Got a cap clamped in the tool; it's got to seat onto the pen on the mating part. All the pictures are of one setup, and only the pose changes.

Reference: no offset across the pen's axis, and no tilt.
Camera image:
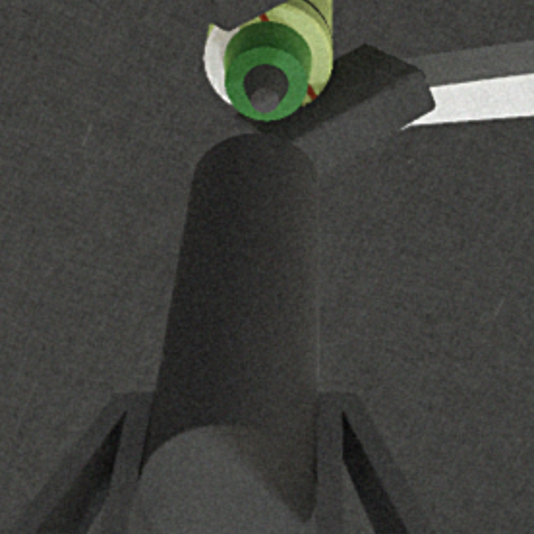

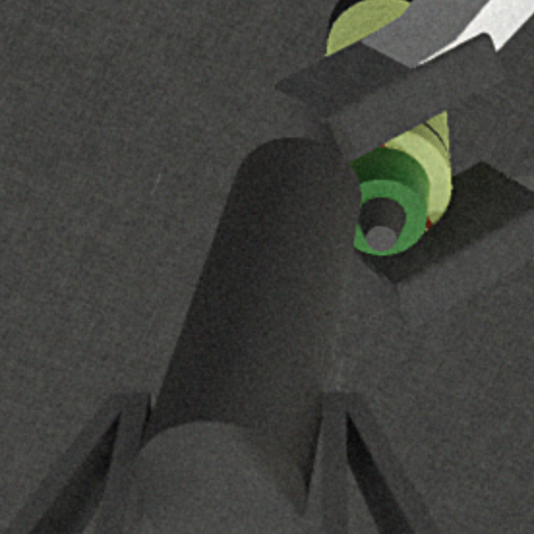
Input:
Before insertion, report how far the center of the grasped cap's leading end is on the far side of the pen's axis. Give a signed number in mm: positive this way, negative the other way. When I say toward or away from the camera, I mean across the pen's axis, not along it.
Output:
-8.2
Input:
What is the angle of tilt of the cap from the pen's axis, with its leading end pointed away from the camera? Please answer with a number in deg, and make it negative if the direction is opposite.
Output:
0
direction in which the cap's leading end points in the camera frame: [0.12, -0.45, 0.88]

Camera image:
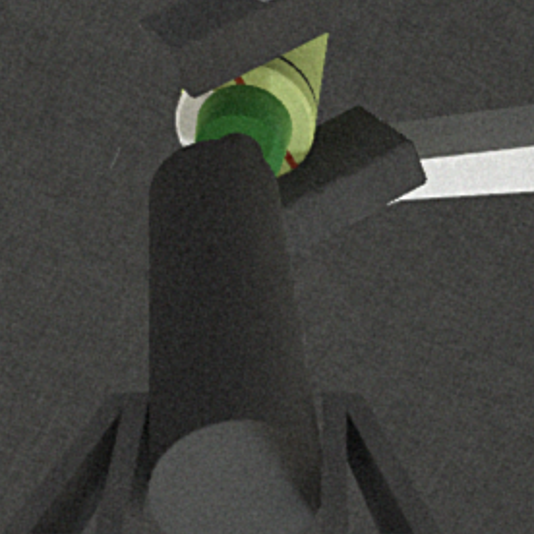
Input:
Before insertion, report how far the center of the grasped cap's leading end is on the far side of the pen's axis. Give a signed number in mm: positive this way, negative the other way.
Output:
+0.6
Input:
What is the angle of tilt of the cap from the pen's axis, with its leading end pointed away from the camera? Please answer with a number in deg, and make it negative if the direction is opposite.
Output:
+4
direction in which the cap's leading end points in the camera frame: [-0.12, -0.44, 0.89]

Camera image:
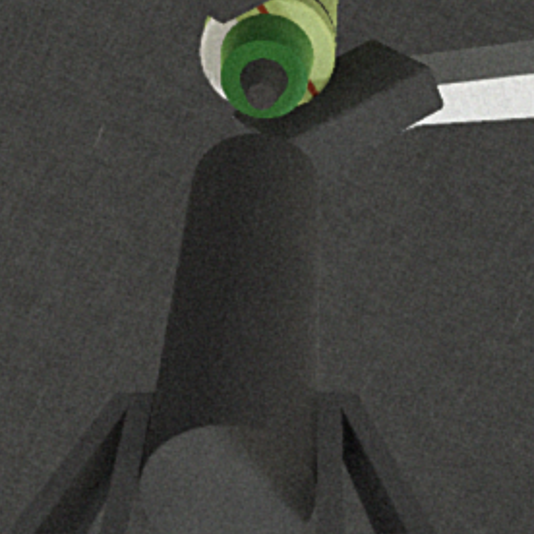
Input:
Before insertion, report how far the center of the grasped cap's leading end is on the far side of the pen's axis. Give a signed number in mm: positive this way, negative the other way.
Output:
+5.5
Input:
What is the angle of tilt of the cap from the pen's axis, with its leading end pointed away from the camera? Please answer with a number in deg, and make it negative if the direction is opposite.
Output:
0
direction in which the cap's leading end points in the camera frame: [0.00, -0.47, 0.88]

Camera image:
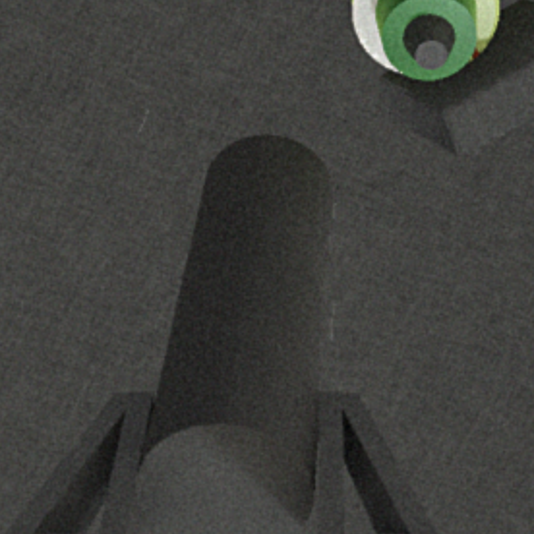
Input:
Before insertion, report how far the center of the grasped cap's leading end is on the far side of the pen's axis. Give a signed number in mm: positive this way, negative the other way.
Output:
+18.2
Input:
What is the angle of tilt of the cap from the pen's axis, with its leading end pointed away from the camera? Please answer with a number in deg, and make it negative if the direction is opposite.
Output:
0
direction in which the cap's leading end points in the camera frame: [0.04, -0.46, 0.89]

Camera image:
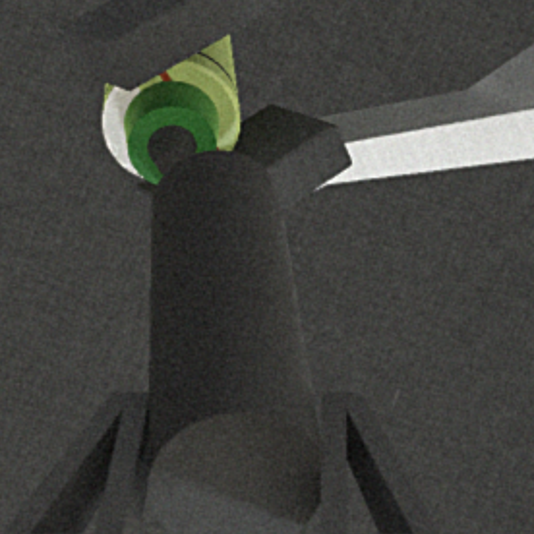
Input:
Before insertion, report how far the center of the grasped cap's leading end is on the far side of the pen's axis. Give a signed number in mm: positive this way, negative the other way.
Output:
+2.4
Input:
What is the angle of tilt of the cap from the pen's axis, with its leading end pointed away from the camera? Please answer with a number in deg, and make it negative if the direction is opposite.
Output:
-1
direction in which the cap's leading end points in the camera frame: [-0.12, -0.40, 0.91]

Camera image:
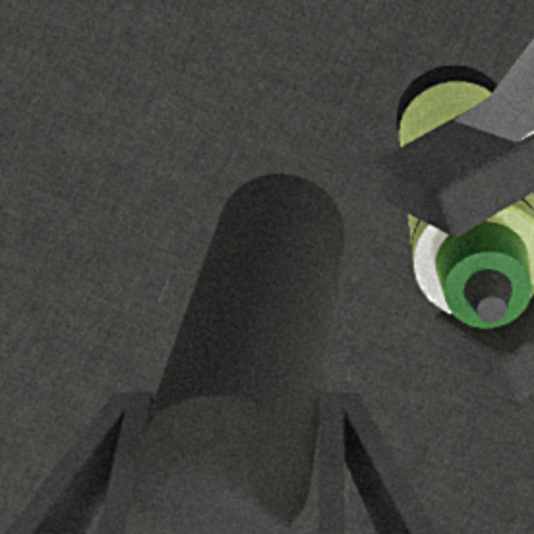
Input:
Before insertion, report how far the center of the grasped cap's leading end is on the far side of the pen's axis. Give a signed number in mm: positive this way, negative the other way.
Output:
-15.9
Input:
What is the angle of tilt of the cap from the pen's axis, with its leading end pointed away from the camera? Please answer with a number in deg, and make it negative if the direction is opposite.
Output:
+4
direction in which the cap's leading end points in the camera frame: [0.07, -0.32, 0.95]

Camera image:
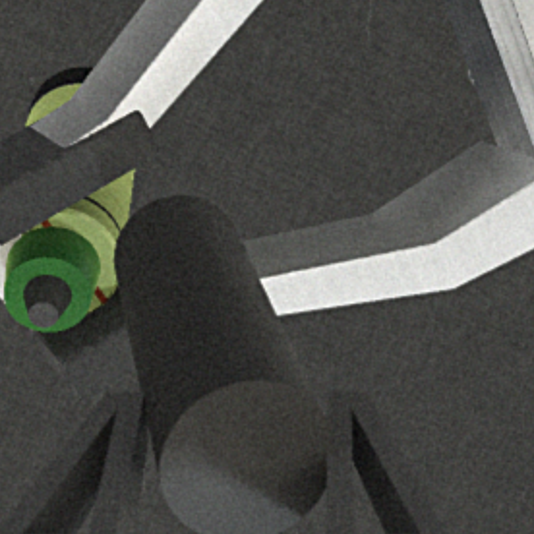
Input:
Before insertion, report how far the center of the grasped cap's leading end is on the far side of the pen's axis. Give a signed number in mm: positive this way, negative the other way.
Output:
-16.0
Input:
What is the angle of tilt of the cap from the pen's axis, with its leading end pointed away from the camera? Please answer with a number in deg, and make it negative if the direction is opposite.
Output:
+10
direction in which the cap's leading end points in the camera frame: [-0.23, -0.24, 0.94]
